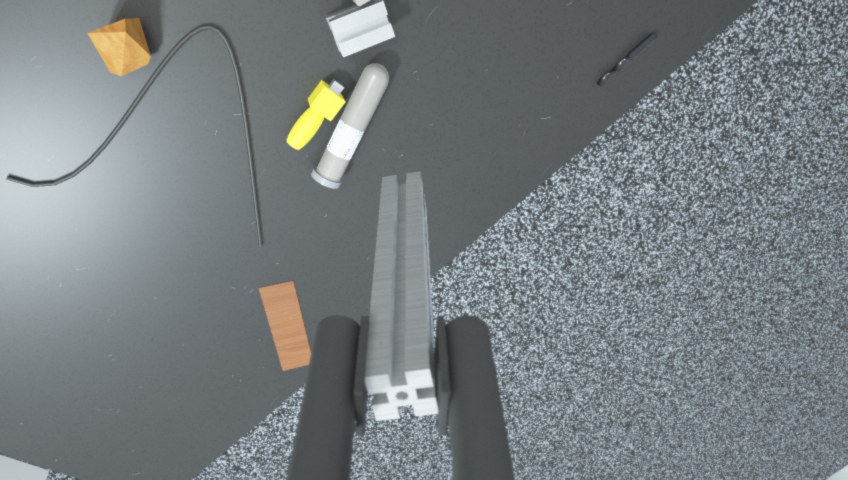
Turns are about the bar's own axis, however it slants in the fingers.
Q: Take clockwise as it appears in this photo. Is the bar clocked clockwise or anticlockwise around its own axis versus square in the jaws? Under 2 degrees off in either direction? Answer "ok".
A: anticlockwise
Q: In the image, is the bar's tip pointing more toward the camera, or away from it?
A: away
